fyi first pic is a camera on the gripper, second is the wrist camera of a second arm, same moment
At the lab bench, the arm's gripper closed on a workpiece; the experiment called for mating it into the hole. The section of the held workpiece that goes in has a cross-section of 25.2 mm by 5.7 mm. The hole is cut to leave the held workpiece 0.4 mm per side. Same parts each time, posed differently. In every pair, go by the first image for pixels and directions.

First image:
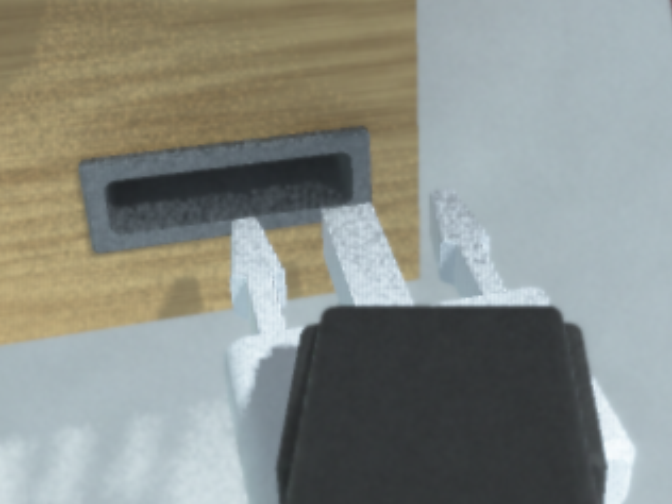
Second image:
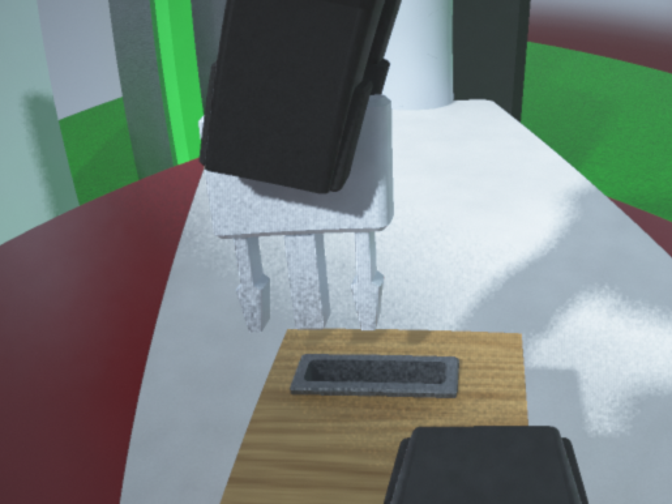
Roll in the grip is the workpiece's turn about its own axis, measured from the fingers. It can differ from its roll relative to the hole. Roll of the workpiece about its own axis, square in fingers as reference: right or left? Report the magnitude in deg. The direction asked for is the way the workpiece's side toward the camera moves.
0°
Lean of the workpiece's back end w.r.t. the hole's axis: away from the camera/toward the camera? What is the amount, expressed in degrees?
Away, 6°
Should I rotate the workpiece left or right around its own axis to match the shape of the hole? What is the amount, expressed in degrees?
0°
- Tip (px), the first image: [346, 226]
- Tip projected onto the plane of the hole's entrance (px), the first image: [327, 179]

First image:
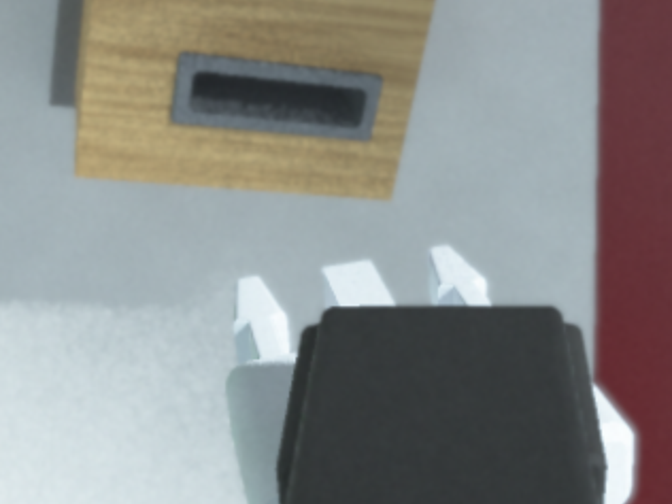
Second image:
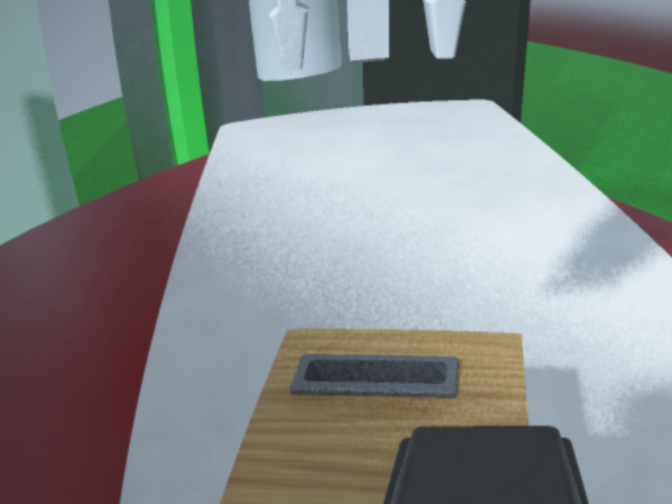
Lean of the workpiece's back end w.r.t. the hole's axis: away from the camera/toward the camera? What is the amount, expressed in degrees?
Toward, 4°
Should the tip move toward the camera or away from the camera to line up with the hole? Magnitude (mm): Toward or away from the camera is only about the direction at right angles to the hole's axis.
Away, 2 mm
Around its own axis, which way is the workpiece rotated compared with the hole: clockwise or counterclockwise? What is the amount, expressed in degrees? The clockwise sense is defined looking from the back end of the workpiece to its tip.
Counterclockwise, 13°
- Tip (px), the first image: [347, 285]
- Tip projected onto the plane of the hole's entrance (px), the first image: [269, 91]

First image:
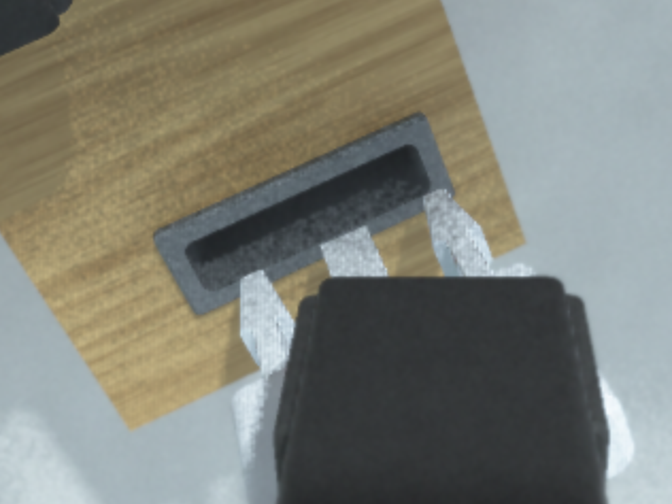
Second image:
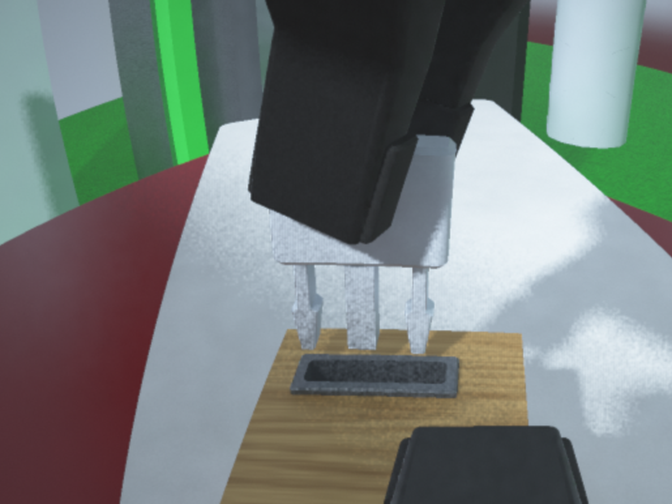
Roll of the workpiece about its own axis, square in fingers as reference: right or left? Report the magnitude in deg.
Left, 19°
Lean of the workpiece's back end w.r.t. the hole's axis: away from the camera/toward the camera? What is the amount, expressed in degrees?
Away, 1°
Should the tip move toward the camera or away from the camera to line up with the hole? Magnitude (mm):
Toward, 4 mm
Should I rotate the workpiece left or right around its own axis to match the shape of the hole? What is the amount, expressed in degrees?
Right, 1°
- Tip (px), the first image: [352, 254]
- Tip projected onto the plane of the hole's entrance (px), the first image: [344, 237]

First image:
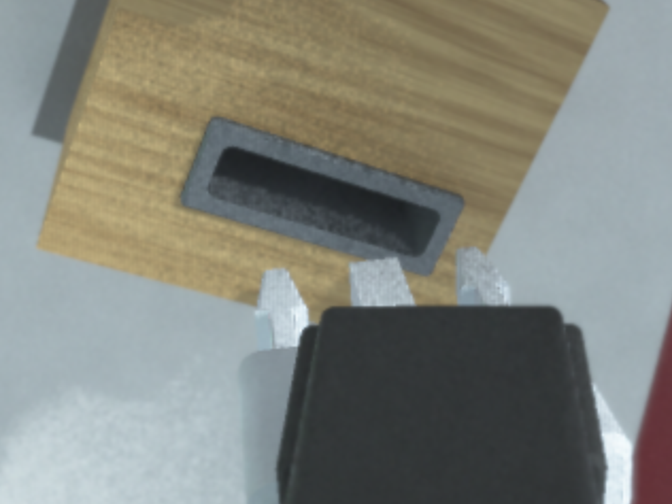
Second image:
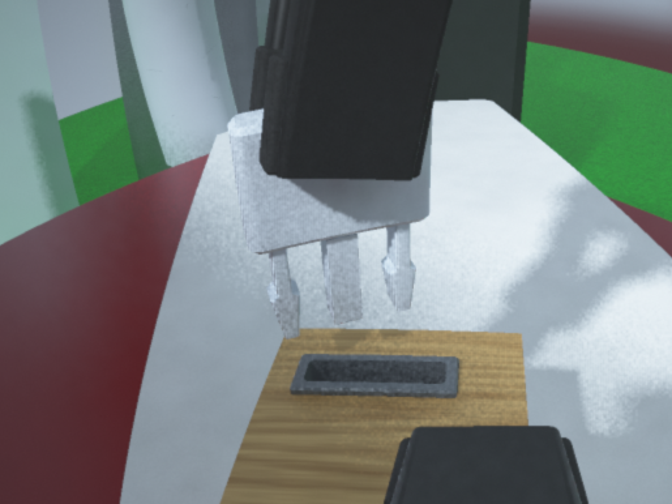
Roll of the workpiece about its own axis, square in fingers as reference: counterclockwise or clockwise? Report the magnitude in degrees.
0°
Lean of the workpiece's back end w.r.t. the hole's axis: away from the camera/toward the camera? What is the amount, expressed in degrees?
Toward, 4°
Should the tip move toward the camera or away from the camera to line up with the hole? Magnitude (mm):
Toward, 5 mm
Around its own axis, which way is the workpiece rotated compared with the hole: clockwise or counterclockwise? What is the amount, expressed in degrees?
Counterclockwise, 25°
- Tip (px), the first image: [373, 282]
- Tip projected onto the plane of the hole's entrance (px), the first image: [360, 234]

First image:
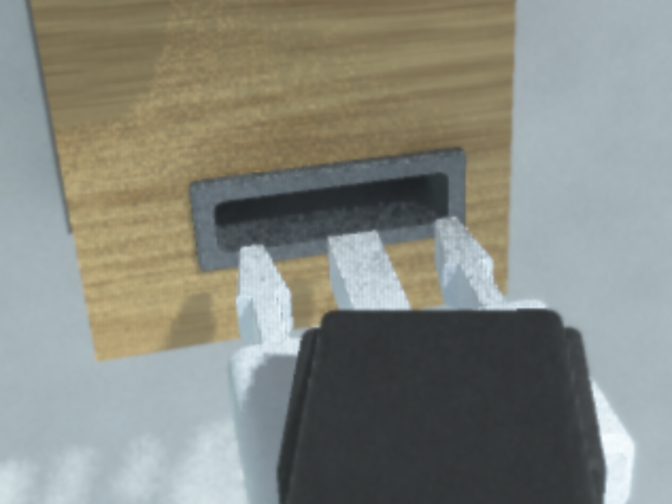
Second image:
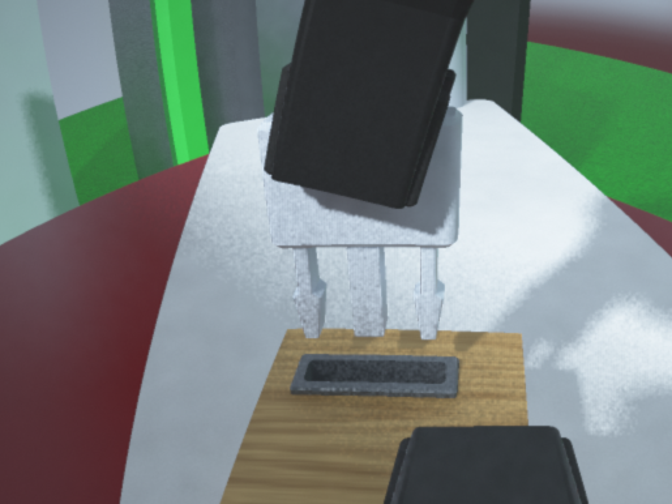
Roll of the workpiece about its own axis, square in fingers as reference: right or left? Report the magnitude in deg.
0°
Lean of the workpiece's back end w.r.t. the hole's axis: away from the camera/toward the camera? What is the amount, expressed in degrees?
0°
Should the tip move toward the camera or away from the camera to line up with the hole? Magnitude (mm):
0 mm
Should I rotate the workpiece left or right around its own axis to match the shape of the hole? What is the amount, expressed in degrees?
0°
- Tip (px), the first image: [352, 255]
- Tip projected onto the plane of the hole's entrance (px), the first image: [335, 212]
